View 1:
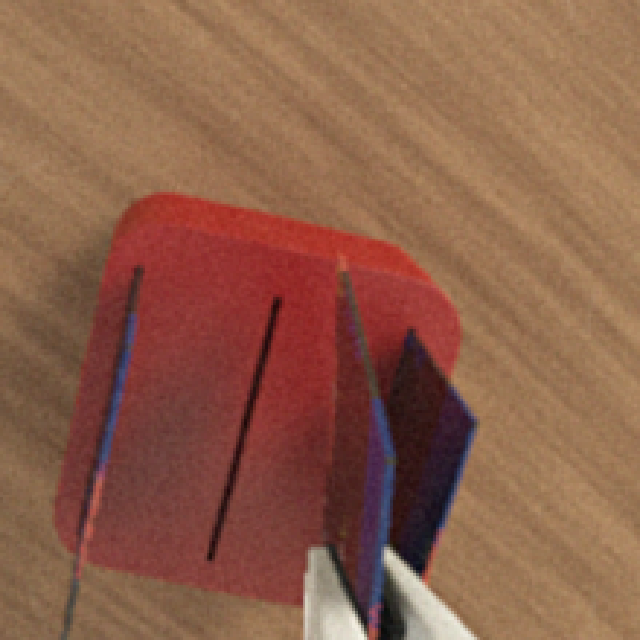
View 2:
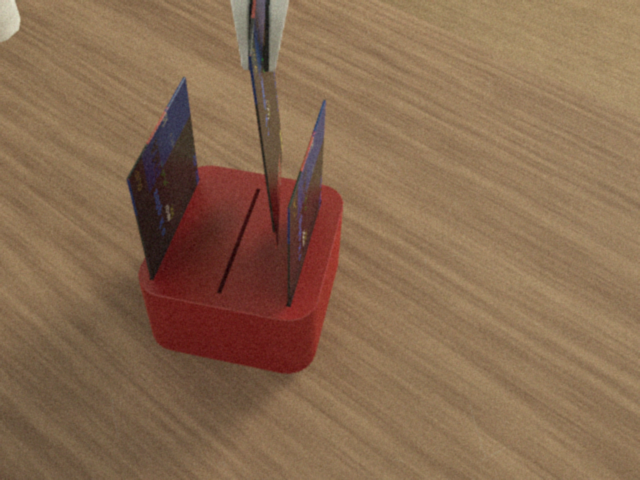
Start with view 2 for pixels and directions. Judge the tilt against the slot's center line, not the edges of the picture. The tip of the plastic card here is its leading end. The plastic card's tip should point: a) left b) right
a

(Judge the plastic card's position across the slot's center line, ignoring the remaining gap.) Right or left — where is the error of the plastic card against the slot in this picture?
Right

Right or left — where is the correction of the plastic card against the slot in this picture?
Left

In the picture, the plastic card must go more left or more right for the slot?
More left

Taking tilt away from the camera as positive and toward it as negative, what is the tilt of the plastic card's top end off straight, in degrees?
-2°

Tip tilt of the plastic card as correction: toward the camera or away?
As correction, the tip should be tilted 2° toward the camera.

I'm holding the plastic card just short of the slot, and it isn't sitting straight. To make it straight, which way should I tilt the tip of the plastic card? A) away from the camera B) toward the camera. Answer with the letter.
B

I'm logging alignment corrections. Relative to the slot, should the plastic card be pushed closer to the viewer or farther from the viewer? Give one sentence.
It should be pushed closer to the viewer.

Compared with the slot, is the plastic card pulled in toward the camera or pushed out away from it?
Pushed out

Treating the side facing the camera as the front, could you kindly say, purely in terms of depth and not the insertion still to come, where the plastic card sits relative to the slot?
Behind it

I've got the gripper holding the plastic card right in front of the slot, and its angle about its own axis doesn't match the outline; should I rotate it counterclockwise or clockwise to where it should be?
Rotate it 12° clockwise.
